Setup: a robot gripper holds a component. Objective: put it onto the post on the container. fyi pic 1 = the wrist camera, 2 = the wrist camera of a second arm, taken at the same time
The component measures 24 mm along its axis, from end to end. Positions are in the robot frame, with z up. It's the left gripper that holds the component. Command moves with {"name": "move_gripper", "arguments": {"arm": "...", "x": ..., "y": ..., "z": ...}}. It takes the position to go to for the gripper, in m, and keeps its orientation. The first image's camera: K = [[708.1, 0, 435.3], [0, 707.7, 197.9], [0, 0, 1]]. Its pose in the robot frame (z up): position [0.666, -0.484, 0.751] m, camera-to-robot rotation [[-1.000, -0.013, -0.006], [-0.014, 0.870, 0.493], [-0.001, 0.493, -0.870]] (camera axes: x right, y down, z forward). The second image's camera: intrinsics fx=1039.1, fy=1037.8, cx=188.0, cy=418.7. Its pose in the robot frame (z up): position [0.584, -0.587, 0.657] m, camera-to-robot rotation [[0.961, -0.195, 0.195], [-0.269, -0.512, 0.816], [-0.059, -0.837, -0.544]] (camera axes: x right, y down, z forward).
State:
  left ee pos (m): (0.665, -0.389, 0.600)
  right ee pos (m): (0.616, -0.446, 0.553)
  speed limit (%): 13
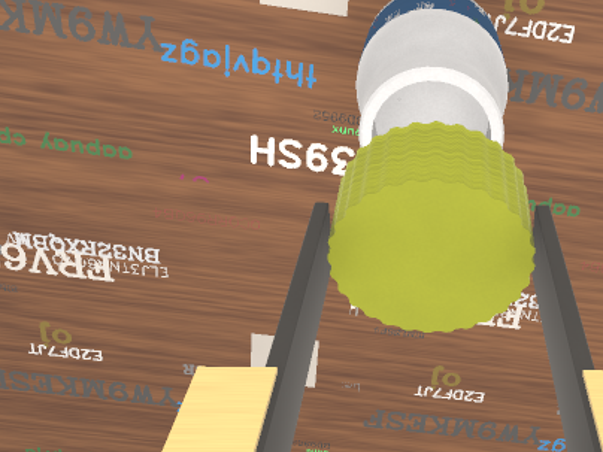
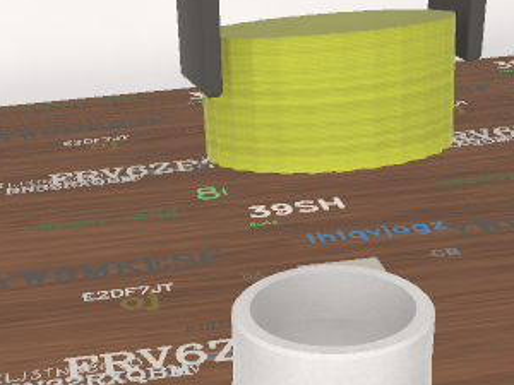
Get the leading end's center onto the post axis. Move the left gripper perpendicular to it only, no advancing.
{"name": "move_gripper", "arguments": {"arm": "left", "x": 0.666, "y": -0.391, "z": 0.600}}
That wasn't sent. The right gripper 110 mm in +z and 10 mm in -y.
{"name": "move_gripper", "arguments": {"arm": "right", "x": 0.616, "y": -0.456, "z": 0.663}}
